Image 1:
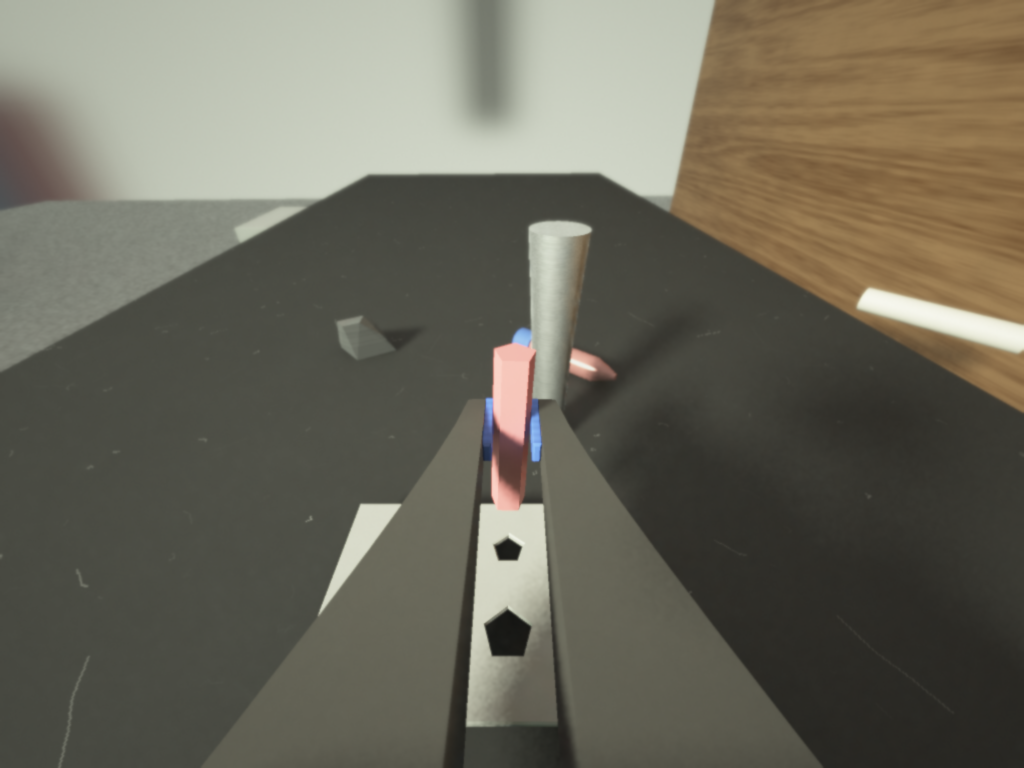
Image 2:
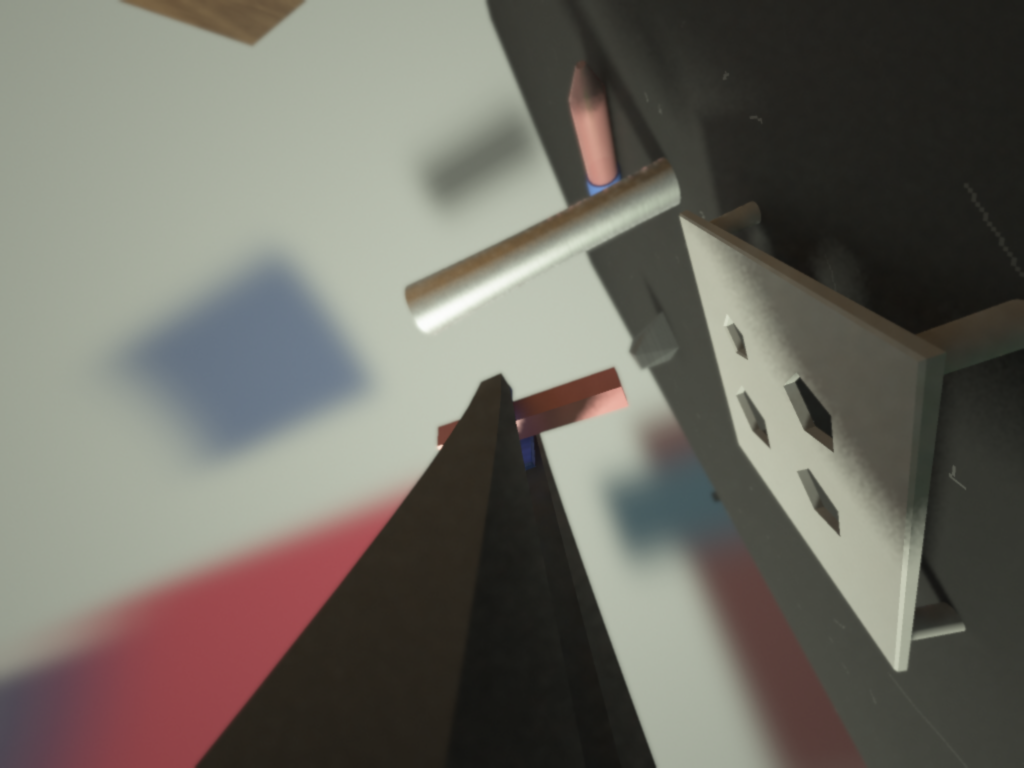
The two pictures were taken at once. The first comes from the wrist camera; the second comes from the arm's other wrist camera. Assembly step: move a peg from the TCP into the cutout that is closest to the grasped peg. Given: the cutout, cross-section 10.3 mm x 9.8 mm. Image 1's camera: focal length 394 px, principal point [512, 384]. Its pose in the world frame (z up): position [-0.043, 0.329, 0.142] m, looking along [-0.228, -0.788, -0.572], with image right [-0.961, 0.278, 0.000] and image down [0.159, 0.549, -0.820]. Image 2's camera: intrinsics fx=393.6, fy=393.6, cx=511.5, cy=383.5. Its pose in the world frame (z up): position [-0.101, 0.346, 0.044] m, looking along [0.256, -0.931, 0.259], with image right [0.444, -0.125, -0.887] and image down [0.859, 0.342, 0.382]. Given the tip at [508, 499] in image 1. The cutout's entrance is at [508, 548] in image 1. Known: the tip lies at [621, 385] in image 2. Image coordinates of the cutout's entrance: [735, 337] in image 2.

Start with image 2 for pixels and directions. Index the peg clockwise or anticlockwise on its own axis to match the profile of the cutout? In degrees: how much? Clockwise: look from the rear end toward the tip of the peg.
0°
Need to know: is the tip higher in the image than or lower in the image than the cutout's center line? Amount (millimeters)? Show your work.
Tip at [621, 385], cutout at [735, 337]
Gap along the axis ≈ 27.2 mm
Pushed straight in, it lands at [737, 339]
Its miss has a component of 3.0 px toward the bottom of the picture
Scale that way ≈ 4.44 px/mm
Offset = 3.0 / 4.44 = 0.7 mm
=> 0.7 mm lower
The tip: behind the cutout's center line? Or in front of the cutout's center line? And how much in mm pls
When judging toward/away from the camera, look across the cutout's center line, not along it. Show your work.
Image 2: tip at [621, 385], cutout at [735, 337]
Image 1: tip at [508, 499], cutout at [508, 548]
Let g be the gap along the axis, d the offset away from image 2's camera, and s the offset downward in image 2
s ≈ 0.7 mm
In image 2 it looks 26.1 mm out along the axis: 0.97 g + 0.25 d = 26.1
In image 1 it looks 0.0 mm across the axis (right is positive): -0.6 d - 0.8 s = 0.0
Solving: g = 27.1 mm, d = -0.9 mm
=> 0.9 mm in front
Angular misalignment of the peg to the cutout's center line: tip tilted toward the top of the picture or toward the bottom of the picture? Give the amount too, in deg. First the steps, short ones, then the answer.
Tip at [621, 385]
20 mm back along its center line: [545, 410]
If it were straight, that would be at [546, 415]
The difference has a component of 5.0 px toward the top of the picture
At about 3.91 px/mm, that's 5.0 / 3.91 = 1.3 mm
Its rear end leans asin(1.3 / 20) = 4° that way, so its tip points toward the bottom of the picture
=> 4° down
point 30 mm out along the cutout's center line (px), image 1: [508, 490]
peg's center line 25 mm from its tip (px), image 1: [511, 434]
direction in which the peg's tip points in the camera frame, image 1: [-0.04, 0.85, 0.53]
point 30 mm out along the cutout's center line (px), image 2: [609, 387]
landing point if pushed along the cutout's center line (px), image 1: [508, 550]
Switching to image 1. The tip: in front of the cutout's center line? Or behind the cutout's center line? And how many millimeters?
1.1 mm in front
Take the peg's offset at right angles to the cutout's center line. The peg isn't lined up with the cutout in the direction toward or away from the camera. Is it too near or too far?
Too near
